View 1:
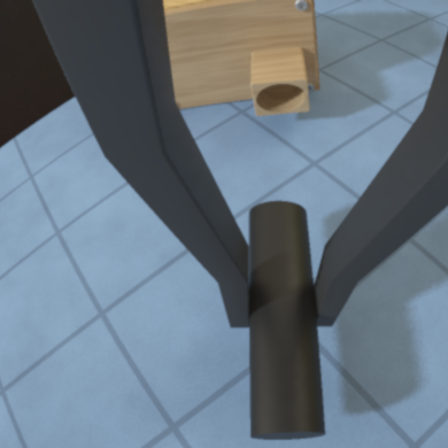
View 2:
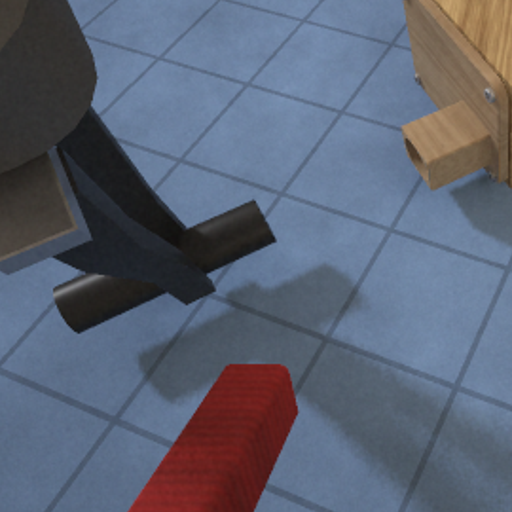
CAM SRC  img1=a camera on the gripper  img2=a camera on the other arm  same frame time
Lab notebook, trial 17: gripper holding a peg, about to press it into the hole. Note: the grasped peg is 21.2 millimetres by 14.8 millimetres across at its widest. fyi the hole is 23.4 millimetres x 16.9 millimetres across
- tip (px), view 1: [277, 213]
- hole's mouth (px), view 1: [280, 98]
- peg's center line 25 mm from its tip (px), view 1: [280, 272]
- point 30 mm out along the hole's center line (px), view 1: [283, 139]
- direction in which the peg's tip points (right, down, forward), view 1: [-0.02, -0.86, 0.50]
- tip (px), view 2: [265, 220]
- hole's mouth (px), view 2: [416, 159]
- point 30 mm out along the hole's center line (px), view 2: [354, 186]
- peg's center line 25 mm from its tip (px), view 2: [206, 247]
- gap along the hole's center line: 6.9 cm
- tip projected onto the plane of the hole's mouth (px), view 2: [413, 155]
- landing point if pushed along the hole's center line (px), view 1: [273, 100]
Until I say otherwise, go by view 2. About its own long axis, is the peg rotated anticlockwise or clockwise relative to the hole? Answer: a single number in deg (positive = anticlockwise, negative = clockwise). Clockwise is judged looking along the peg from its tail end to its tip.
-9
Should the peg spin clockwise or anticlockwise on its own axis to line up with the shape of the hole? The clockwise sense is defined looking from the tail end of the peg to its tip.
anticlockwise
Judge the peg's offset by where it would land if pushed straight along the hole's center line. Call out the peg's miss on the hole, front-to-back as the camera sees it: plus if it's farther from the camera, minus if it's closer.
+3 mm
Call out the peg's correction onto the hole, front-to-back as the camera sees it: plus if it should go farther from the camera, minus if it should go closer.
-3 mm
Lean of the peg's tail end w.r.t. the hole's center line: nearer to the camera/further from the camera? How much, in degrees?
1° nearer
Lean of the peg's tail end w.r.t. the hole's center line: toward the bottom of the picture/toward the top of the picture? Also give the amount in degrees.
1° down
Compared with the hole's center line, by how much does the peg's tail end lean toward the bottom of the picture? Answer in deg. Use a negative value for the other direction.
1
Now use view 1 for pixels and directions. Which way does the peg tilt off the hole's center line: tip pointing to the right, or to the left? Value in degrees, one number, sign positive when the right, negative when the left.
-1
